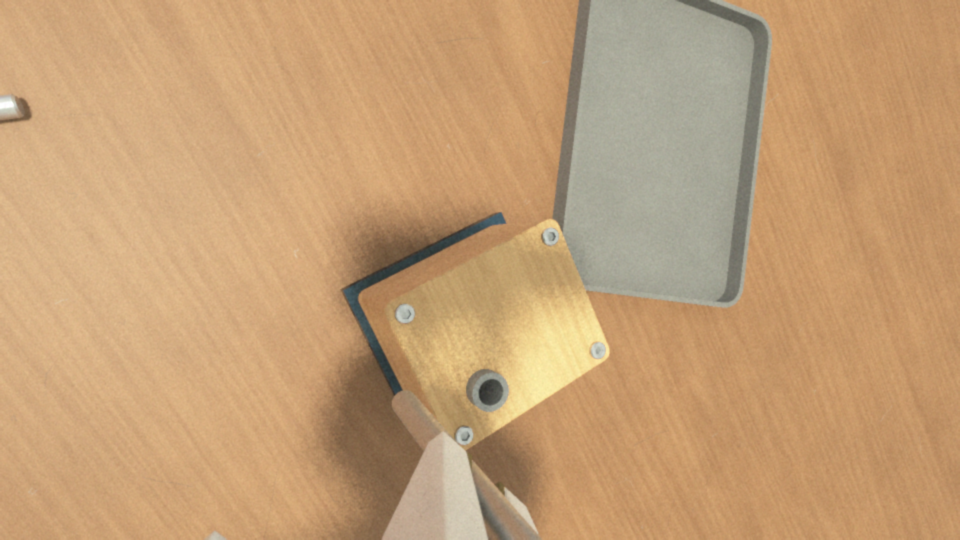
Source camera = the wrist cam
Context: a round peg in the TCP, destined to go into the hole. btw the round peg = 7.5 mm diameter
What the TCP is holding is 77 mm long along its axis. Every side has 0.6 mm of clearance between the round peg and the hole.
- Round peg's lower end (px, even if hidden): [403, 401]
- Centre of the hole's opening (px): [490, 392]
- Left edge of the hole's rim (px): [478, 393]
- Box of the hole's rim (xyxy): [478, 379, 503, 405]
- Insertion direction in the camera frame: [-0.37, -0.03, 0.93]
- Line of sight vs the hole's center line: 27 deg
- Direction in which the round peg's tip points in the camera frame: [-0.42, -0.15, 0.90]
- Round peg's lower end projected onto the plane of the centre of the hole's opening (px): [400, 398]
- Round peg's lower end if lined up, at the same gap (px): [495, 395]
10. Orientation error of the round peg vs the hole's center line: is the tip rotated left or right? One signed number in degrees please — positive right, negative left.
-3
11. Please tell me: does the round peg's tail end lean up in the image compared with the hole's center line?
No
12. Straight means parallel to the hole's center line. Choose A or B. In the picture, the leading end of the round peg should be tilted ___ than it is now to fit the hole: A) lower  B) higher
A
